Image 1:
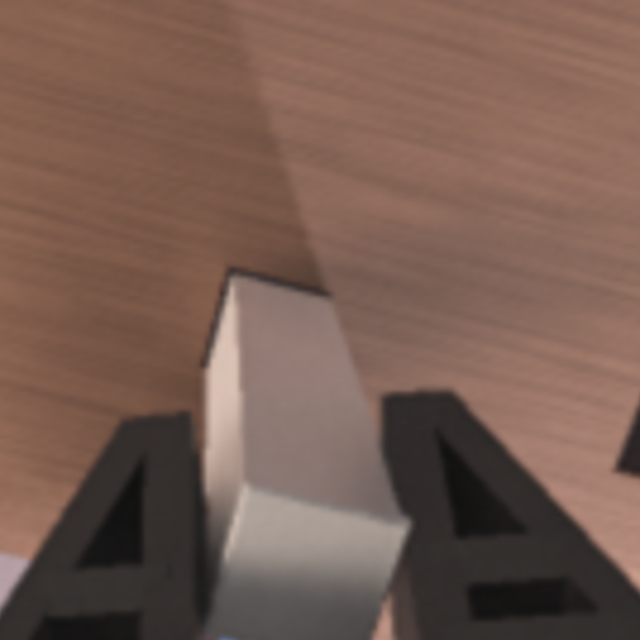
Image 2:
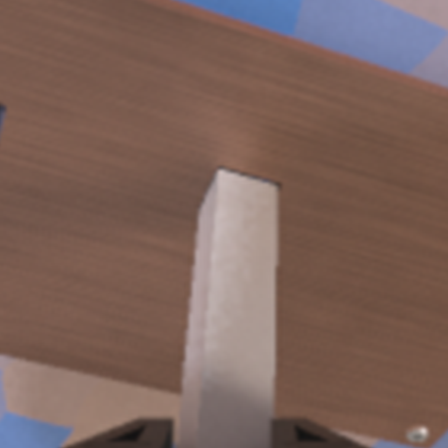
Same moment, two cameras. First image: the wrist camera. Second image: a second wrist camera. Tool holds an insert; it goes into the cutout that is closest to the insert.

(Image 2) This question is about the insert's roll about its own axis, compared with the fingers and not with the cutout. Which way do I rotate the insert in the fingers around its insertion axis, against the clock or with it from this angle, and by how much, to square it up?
Against the clock, 20°

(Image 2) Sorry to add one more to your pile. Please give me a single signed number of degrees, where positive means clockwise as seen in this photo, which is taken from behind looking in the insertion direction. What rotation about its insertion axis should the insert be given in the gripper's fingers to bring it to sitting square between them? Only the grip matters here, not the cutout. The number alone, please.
-20

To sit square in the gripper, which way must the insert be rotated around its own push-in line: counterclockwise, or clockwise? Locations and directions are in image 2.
It must be rotated counterclockwise, by 20 degrees.
